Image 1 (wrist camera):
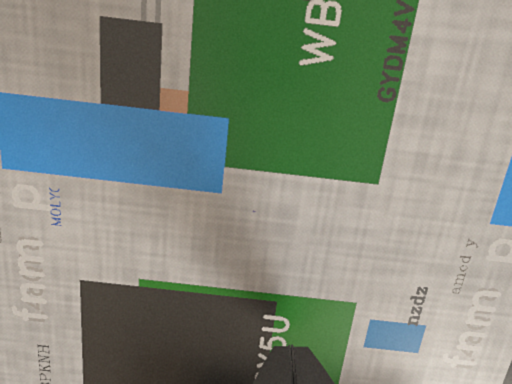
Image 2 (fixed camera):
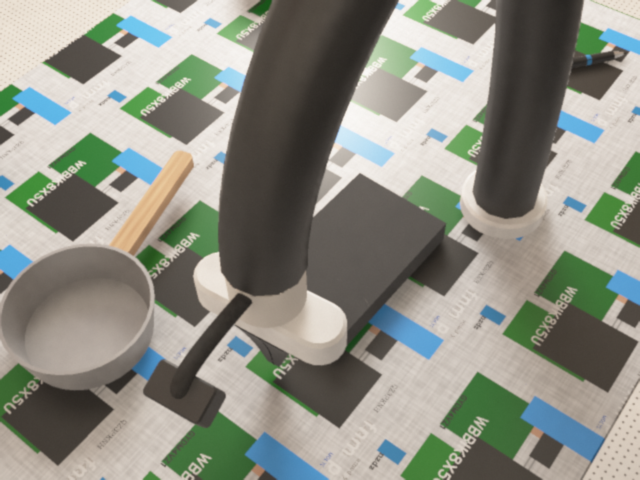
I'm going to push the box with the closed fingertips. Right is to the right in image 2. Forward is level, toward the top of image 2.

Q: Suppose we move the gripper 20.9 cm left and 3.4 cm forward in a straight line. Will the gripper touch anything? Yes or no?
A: Yes
